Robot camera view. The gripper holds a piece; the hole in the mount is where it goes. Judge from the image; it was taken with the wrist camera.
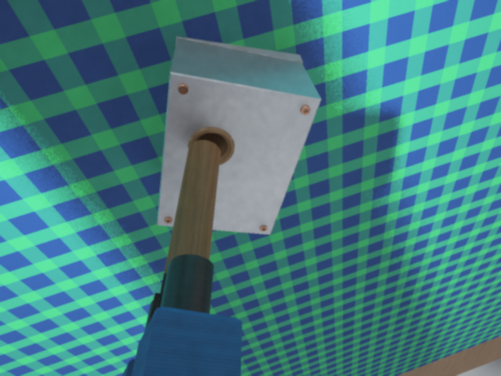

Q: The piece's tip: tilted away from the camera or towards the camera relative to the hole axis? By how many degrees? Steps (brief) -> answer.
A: If it were straight, the piece would be seen about 35° from end-on
It's seen about 45° from end-on
Its rear end leans 45 - 35 = 10° away from the camera, so its tip points towards the camera
Answer: Towards, 10°
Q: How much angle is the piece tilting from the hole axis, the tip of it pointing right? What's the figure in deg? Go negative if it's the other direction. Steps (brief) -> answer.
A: Tip at x=204, y=152
30 mm back along its center line: x=195, y=209
If it were straight, that would be at x=203, y=200
The difference has a component of 7.8 px left
At about 2.83 px/mm, that's 7.8 / 2.83 = 2.8 mm
Its rear end leans asin(2.8 / 30) = 5° that way, so its tip points right
Answer: 5
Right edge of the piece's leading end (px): x=220, y=153
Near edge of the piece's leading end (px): x=204, y=140
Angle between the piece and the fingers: 0°
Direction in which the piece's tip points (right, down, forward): [0.00, -0.75, 0.66]
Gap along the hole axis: 4.7 mm
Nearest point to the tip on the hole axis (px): x=211, y=154
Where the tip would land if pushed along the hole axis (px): x=204, y=145
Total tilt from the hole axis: 11°
